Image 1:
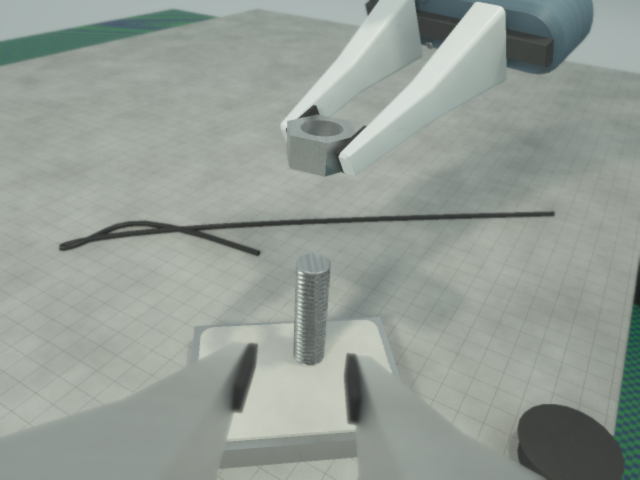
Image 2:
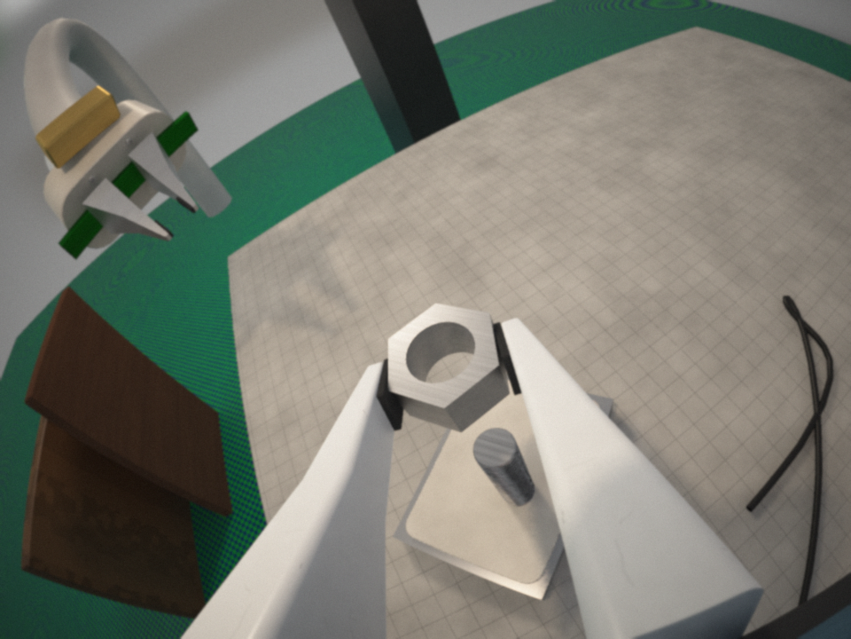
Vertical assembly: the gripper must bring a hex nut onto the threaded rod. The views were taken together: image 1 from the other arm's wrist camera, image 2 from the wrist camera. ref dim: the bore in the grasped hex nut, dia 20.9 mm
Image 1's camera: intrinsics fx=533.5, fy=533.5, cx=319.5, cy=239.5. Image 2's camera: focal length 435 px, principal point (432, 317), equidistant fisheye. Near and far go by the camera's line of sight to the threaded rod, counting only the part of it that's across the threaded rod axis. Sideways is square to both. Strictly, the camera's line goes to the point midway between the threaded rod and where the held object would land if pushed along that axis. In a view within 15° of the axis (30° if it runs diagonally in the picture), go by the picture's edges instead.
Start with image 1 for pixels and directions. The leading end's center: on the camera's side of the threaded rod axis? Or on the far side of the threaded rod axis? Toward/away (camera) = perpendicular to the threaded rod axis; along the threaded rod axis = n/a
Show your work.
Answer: Image 1: leading end at (320, 160), threaded rod at (313, 262)
Image 2: leading end at (456, 380), threaded rod at (493, 447)
Let g be the gap along the axis, d the offset away from image 1's camera, and s the offset to the right in image 1
s ≈ 0.7 mm
In image 1 it looks 50.8 mm out along the axis: 0.81 g + 0.58 d = 50.8
In image 2 it looks 24.2 mm out along the axis: 0.41 g - 0.77 d - 0.48 s = 24.2
Solving: g = 61.9 mm, d = 1.1 mm
So: far side
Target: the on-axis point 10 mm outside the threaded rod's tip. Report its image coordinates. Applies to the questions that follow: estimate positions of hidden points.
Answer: (314, 247)
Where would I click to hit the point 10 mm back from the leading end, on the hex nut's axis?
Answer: (321, 141)
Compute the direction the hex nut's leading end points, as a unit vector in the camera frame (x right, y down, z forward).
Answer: [-0.06, 0.84, 0.54]
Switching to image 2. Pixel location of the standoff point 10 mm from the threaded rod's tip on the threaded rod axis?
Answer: (489, 438)
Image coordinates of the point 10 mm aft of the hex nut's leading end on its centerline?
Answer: (447, 363)
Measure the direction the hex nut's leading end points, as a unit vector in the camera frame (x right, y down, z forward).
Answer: [0.32, 0.60, 0.73]
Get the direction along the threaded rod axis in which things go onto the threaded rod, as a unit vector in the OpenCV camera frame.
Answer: [0.32, 0.61, 0.73]
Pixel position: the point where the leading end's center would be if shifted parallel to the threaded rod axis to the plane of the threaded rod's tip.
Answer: (495, 449)
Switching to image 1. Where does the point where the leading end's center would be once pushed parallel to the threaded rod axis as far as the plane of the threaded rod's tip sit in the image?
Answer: (314, 261)
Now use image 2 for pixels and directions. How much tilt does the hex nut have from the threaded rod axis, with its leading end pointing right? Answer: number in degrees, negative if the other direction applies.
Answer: 0
